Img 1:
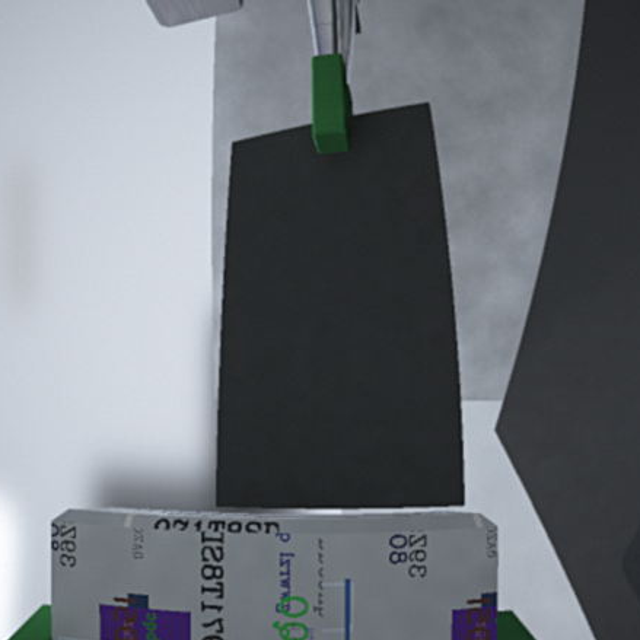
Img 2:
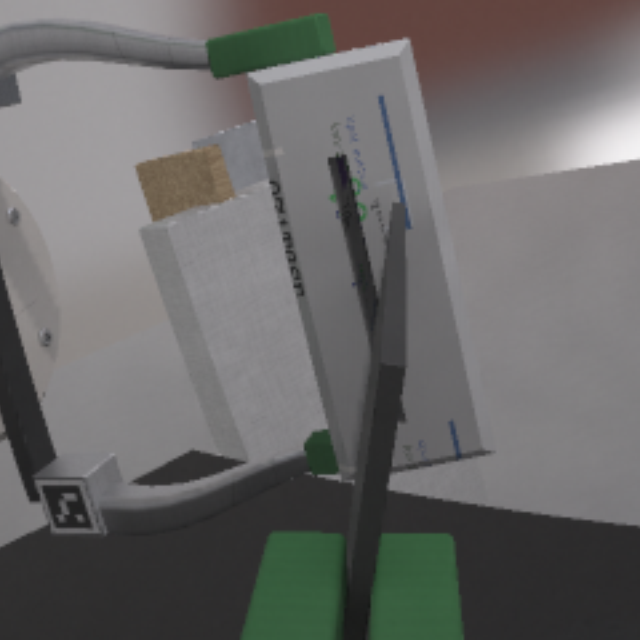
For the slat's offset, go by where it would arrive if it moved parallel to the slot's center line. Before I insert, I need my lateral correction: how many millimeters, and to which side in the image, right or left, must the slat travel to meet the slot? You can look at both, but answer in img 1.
8 mm, left
